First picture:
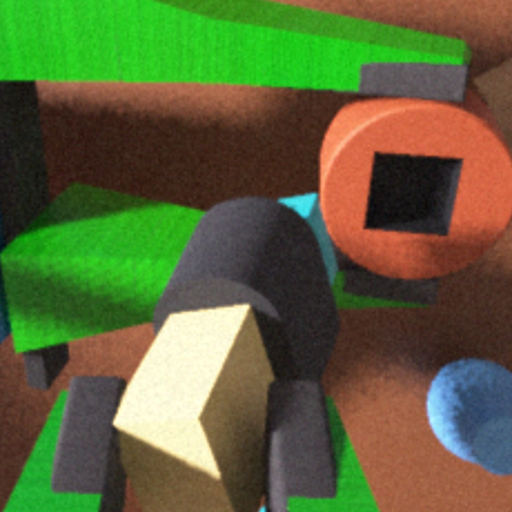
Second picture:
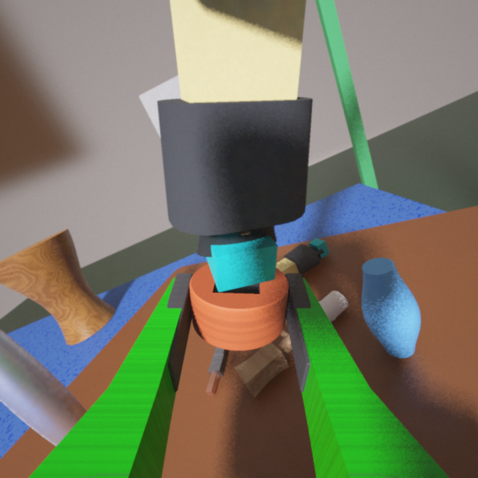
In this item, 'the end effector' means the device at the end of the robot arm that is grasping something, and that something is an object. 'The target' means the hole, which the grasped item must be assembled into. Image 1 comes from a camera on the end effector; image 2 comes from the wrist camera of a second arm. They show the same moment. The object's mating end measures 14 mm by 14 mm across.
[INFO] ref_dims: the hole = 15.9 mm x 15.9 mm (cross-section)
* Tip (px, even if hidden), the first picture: [288, 235]
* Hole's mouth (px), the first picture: [412, 194]
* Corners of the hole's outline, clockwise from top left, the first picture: [373, 151], [464, 158], [448, 236], [363, 229]
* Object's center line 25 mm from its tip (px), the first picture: [253, 314]
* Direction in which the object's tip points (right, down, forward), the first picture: [0.27, -0.49, 0.83]
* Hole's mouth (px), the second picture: [237, 280]
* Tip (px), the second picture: [238, 269]
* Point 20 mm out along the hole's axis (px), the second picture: [237, 228]
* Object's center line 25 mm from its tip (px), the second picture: [237, 172]
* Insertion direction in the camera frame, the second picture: [-0.01, 0.93, 0.37]
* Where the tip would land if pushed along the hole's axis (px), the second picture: [238, 321]
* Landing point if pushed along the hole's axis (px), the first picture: [291, 191]
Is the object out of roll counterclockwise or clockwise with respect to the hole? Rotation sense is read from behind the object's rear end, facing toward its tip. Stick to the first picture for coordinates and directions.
Counterclockwise
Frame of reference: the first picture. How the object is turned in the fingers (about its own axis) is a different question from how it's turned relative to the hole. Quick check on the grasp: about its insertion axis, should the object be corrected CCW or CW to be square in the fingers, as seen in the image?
CW
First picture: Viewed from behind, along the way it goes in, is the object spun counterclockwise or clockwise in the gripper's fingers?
counterclockwise
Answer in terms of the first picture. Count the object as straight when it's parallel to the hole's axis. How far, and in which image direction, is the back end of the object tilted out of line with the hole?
9° to the left
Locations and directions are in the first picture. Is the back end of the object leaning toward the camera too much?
Yes
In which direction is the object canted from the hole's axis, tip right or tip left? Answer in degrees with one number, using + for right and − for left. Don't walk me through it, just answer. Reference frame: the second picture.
1
